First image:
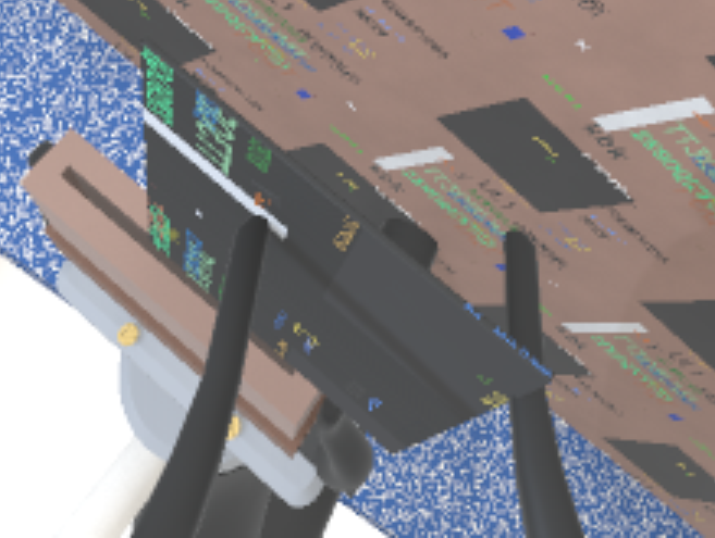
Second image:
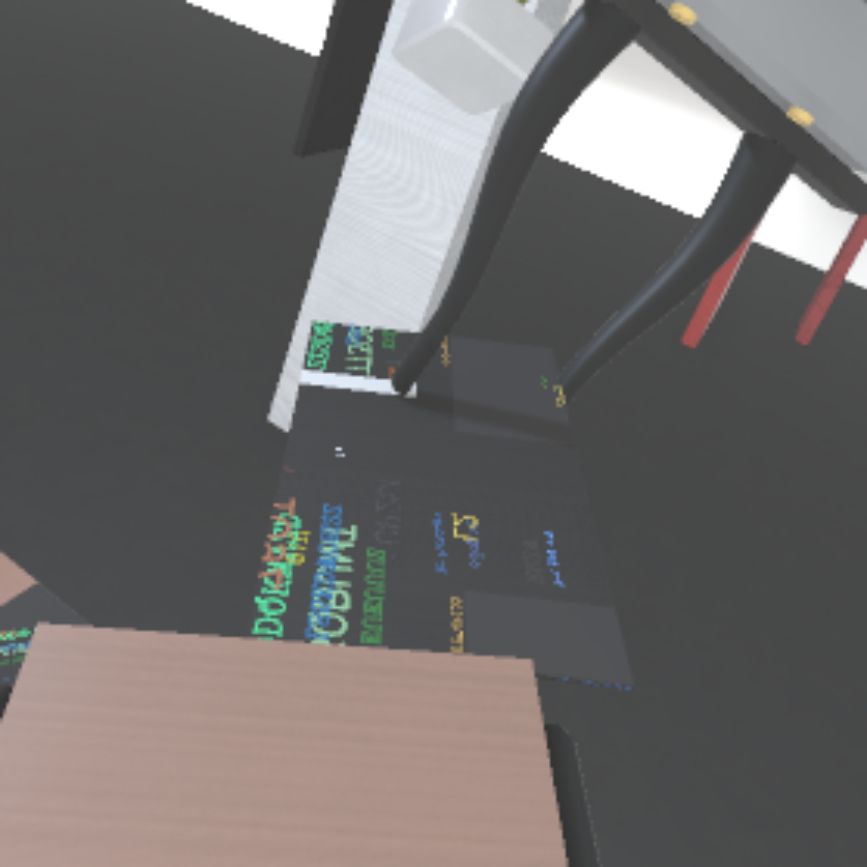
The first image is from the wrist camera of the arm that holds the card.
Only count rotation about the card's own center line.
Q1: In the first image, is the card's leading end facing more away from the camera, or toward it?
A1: Away
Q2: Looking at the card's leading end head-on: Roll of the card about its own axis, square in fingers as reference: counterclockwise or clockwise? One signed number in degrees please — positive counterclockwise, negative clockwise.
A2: 32
